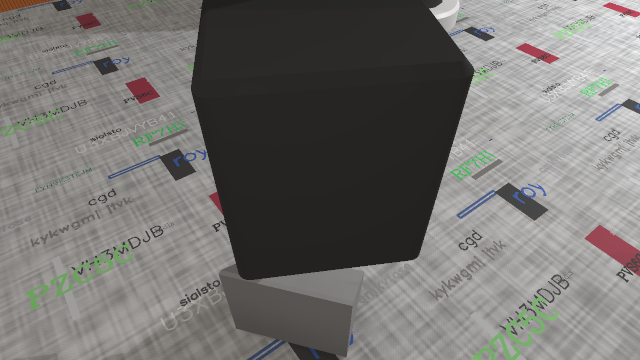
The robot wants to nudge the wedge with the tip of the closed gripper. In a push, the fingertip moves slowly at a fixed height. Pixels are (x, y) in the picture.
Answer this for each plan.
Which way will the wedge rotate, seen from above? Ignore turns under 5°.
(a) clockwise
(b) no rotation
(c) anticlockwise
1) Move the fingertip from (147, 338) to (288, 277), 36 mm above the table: a
